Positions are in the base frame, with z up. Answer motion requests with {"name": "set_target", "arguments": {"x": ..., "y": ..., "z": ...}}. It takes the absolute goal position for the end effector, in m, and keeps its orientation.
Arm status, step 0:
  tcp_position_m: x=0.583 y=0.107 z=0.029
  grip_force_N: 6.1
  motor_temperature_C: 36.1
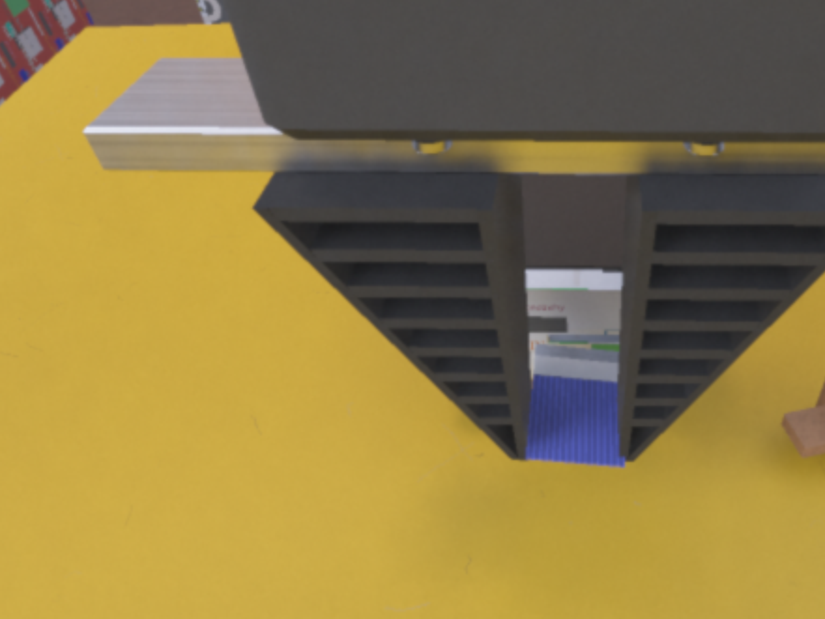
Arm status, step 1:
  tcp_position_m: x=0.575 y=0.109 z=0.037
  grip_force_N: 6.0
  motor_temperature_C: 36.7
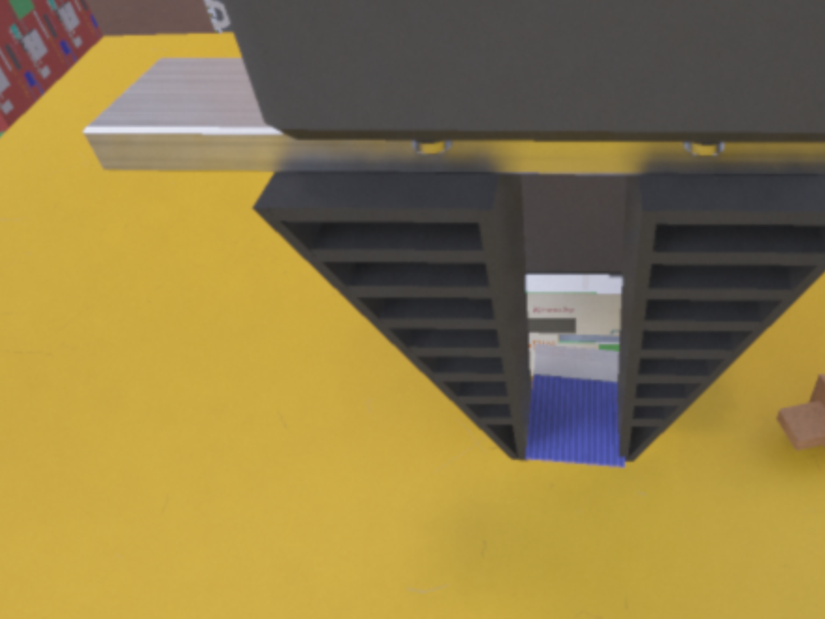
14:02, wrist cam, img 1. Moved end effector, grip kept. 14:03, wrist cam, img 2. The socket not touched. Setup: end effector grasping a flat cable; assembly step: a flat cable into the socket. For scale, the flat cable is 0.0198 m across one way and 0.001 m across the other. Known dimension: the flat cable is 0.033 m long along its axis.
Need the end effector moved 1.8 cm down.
{"name": "set_target", "arguments": {"x": 0.575, "y": 0.109, "z": 0.019}}
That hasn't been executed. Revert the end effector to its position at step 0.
{"name": "set_target", "arguments": {"x": 0.583, "y": 0.107, "z": 0.029}}
